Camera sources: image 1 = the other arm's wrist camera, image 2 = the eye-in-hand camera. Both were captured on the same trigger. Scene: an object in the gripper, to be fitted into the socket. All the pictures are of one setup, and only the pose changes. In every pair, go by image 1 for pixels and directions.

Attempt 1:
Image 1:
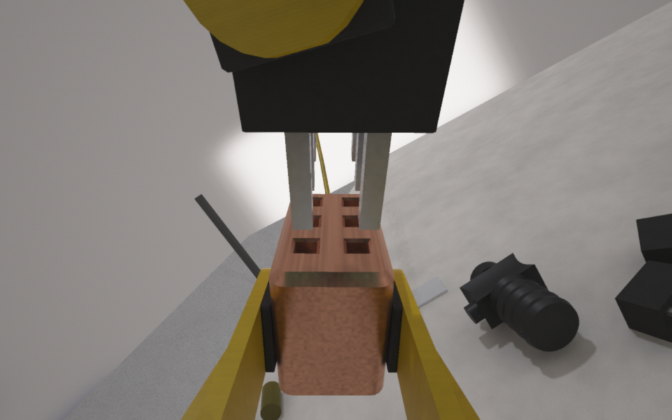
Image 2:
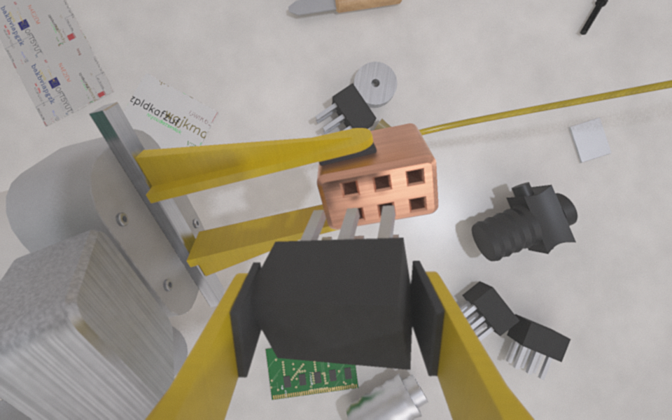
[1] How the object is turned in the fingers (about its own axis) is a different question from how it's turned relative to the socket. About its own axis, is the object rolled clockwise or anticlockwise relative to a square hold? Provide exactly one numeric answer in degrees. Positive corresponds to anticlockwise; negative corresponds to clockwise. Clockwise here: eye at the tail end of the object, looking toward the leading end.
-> 13

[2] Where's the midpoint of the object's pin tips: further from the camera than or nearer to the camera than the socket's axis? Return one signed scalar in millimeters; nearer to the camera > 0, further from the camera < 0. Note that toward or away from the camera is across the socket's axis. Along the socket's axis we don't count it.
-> 11.3

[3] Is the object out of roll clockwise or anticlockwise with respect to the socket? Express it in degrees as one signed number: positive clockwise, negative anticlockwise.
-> -1

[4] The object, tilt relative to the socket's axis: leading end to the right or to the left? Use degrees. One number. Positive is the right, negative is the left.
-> 0

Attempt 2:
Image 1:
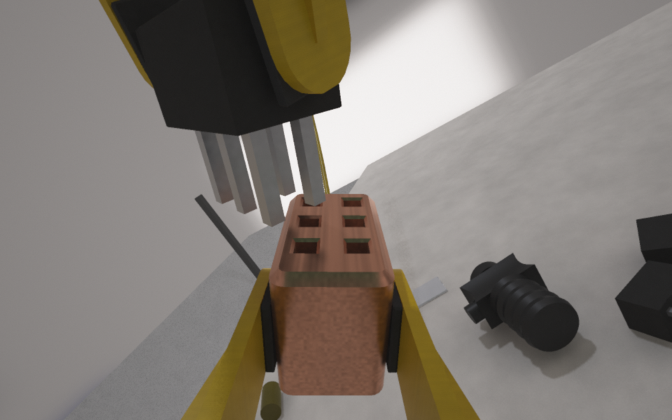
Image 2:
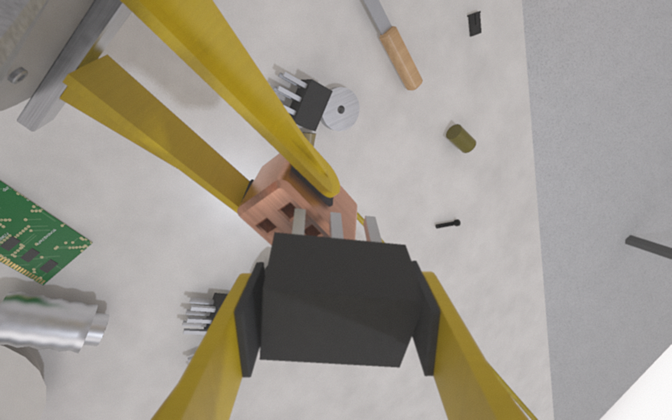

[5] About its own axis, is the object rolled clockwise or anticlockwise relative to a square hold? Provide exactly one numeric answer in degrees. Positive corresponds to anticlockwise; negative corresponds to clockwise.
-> -9

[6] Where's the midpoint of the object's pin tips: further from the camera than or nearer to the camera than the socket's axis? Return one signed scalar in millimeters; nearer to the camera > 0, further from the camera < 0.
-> -2.4

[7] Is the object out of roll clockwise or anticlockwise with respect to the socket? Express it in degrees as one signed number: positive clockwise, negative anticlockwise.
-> -43

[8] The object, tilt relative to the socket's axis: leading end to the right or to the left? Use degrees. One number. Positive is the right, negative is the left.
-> 8

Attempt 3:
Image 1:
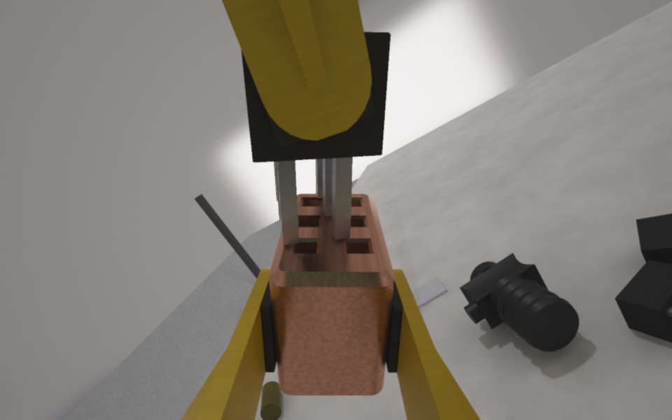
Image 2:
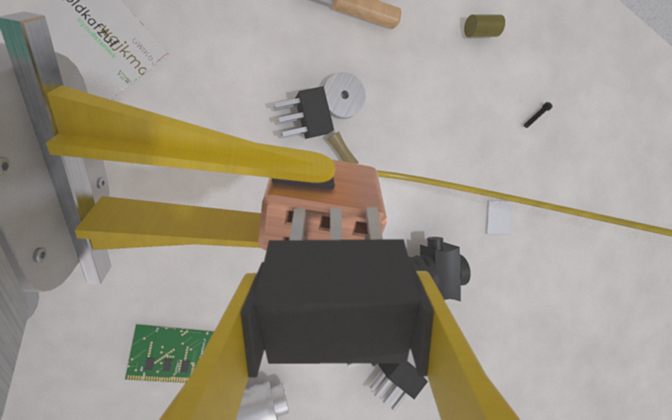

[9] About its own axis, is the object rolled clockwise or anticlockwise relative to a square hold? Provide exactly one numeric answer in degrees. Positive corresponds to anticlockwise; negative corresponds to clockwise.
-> 0

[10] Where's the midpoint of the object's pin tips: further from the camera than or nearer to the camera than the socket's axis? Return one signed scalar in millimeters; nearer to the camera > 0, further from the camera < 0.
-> -2.6

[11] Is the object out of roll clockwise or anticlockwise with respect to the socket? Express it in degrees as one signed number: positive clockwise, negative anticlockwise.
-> -12

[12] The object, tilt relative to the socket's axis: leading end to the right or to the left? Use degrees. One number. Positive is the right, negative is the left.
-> 0
